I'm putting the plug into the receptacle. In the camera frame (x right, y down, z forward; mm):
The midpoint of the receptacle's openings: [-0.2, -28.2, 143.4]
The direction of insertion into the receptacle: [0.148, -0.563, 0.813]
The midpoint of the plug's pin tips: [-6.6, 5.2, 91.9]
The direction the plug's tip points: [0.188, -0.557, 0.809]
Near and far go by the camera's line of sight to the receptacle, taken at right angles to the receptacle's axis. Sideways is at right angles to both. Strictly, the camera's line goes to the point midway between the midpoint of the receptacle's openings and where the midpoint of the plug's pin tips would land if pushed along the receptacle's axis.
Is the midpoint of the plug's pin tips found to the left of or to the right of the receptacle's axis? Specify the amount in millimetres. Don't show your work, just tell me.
Right, 2 mm
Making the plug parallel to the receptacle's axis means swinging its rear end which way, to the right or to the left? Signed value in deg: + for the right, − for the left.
+2
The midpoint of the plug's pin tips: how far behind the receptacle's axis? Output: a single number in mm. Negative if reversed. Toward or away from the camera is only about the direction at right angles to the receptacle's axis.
-3
